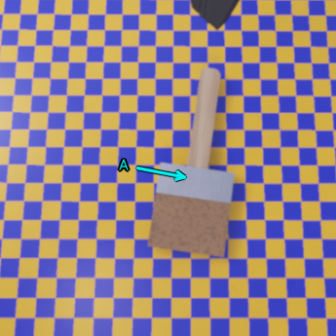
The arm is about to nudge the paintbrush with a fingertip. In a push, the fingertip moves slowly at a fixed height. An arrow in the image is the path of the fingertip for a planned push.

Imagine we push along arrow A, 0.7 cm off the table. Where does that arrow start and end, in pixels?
From (137, 168) to (184, 177)

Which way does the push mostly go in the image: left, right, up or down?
right

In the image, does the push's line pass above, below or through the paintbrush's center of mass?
Through it

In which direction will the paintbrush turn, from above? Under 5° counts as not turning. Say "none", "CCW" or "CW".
none
